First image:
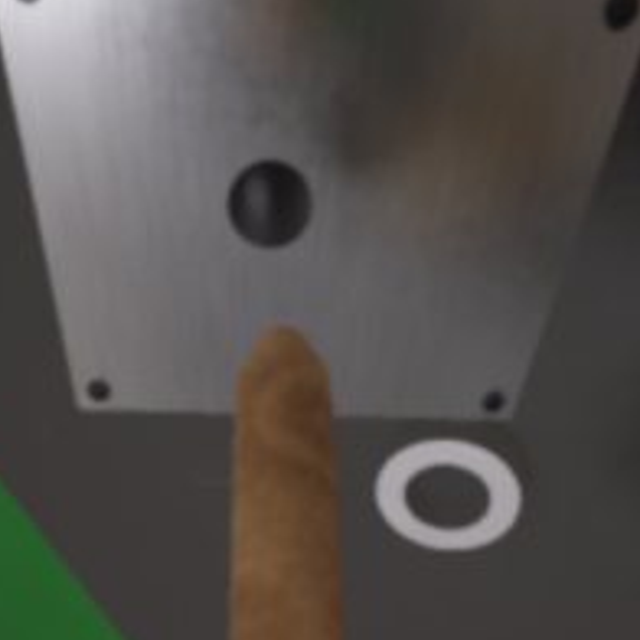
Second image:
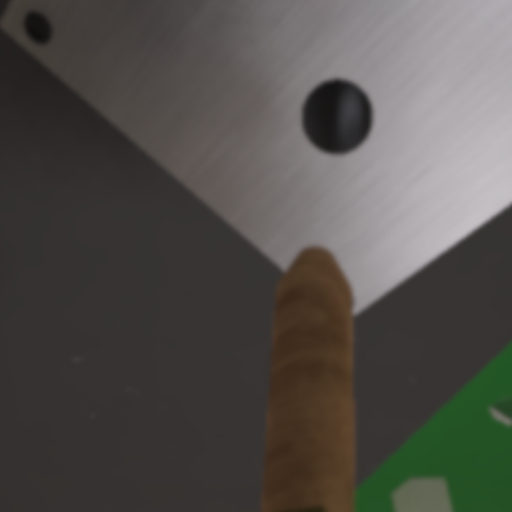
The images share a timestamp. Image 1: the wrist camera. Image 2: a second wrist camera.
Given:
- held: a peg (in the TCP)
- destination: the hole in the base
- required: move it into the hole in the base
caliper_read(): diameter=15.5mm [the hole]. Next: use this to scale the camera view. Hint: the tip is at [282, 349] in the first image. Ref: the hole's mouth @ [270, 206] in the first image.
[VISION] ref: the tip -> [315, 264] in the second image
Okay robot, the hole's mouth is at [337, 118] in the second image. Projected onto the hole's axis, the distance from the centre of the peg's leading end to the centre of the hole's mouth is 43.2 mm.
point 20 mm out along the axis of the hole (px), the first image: [270, 276]
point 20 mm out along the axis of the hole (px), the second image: [336, 178]
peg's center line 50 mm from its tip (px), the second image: [308, 485]
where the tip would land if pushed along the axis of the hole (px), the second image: [319, 124]
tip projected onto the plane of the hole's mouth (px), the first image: [279, 185]
